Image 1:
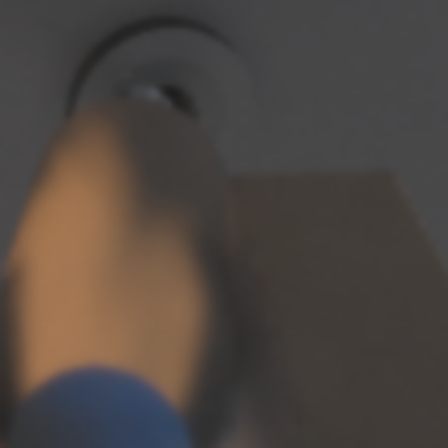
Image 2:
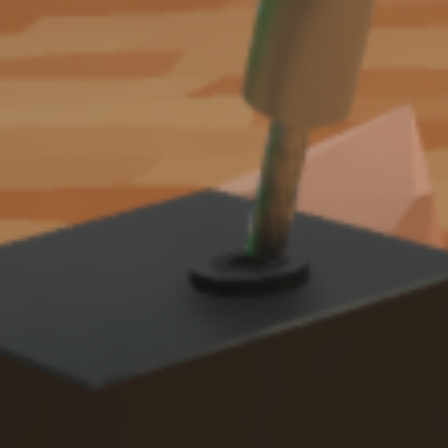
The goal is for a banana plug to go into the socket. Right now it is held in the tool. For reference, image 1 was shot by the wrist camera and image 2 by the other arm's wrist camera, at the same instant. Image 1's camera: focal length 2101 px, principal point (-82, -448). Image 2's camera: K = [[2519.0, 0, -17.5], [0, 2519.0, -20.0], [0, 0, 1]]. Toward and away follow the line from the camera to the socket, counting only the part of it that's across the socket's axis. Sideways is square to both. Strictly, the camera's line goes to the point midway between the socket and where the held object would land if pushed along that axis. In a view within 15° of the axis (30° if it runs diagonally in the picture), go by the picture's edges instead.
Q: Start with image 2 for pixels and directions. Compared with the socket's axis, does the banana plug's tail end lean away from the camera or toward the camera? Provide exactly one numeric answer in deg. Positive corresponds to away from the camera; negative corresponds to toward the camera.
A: -17
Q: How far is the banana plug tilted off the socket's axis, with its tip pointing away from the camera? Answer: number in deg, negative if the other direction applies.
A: 17
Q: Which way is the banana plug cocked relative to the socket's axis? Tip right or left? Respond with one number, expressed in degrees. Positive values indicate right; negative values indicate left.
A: -14
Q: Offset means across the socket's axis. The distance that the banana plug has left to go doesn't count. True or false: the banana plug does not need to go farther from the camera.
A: False
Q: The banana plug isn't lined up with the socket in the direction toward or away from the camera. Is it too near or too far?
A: Too near
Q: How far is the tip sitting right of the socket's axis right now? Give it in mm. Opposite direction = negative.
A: 1.5
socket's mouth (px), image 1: (165, 117)
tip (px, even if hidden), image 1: (142, 115)
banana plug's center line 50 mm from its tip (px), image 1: (102, 427)
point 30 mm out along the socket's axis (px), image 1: (338, 388)
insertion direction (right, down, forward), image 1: [-0.17, -0.18, 0.97]
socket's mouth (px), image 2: (248, 261)
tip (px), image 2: (263, 255)
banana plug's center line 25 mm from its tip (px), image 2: (309, 34)
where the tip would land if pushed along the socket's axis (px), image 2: (264, 263)
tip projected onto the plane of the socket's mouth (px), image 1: (138, 109)
